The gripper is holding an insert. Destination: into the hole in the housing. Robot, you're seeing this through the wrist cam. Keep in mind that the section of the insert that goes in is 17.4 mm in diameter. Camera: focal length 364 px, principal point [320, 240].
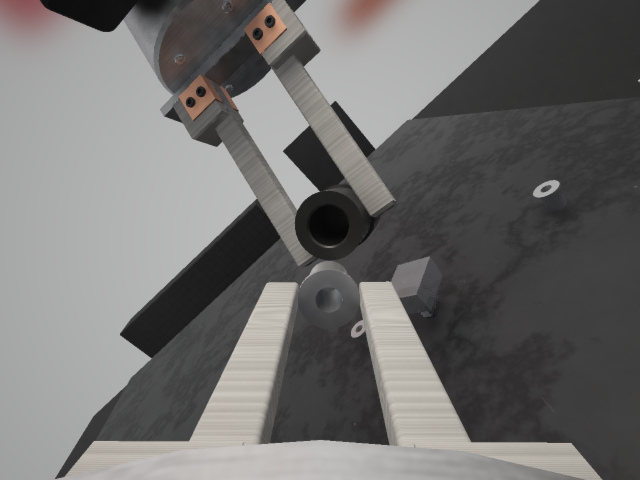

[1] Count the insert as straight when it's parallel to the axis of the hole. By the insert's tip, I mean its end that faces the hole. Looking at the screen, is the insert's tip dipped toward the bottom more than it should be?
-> No
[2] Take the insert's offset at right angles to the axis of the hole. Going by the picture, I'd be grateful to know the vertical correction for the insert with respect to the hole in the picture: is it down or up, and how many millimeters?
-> Up, 23.1 mm
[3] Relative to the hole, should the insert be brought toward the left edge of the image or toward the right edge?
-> It should be brought toward the left edge.
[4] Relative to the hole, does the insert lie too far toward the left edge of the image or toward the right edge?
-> It lies too far toward the right edge.
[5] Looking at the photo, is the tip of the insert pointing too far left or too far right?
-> It's pointing too far left.
